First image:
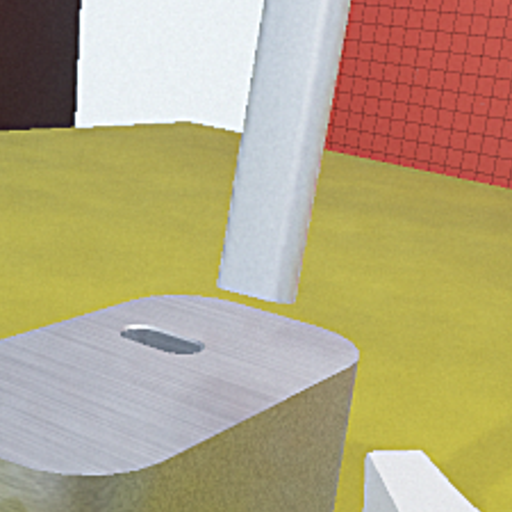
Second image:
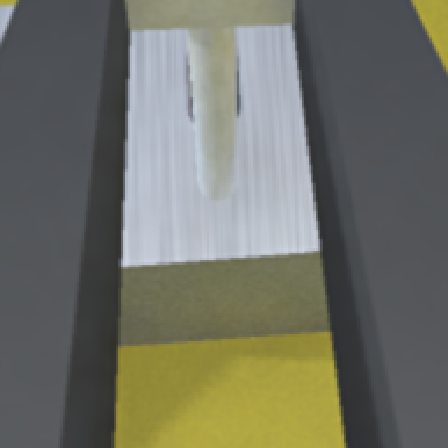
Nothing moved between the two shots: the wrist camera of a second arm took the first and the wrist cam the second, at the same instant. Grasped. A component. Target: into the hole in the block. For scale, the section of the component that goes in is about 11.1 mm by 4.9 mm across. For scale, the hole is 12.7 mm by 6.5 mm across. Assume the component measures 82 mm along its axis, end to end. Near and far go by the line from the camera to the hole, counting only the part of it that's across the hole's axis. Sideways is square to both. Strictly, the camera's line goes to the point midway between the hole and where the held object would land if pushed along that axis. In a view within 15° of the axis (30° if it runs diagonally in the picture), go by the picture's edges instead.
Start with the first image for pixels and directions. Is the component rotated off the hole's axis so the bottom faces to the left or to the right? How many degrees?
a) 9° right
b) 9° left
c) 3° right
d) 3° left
d
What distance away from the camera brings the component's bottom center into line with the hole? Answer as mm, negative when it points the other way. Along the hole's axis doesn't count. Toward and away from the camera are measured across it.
6.3
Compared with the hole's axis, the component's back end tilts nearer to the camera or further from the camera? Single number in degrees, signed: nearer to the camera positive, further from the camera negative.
-7
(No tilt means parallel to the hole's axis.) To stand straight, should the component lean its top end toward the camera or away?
toward
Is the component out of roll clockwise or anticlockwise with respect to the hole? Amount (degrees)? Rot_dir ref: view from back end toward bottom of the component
0°
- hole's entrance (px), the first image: [160, 338]
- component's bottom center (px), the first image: [255, 293]
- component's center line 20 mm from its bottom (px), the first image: [283, 135]
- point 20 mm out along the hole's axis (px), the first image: [172, 195]
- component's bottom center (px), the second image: [217, 157]
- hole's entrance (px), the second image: [214, 82]
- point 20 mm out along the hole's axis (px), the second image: [188, 25]
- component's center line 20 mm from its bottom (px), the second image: [214, 97]
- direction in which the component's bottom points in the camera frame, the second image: [0.02, 0.46, 0.89]
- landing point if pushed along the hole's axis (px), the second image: [228, 180]
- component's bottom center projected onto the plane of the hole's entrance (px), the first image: [247, 363]
